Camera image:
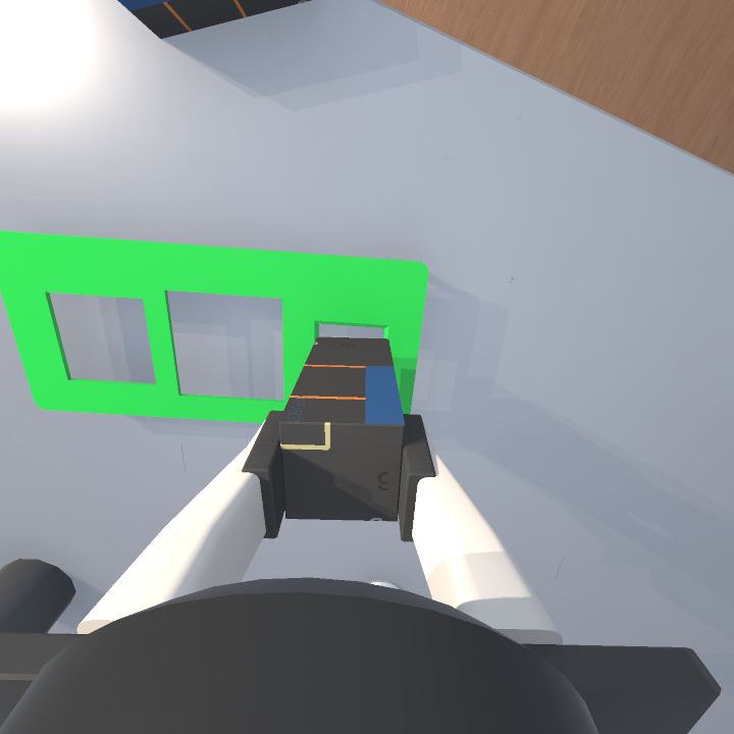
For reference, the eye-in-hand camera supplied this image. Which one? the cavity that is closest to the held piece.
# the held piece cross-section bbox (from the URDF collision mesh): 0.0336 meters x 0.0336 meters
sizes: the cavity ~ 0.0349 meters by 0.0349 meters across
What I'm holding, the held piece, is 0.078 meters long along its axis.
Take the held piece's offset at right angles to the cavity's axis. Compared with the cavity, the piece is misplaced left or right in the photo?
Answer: Right

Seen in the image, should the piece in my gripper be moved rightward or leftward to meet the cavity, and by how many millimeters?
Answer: Leftward, 2 mm

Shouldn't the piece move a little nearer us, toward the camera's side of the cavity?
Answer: No

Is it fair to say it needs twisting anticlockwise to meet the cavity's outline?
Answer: No

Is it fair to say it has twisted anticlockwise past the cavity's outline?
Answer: Yes
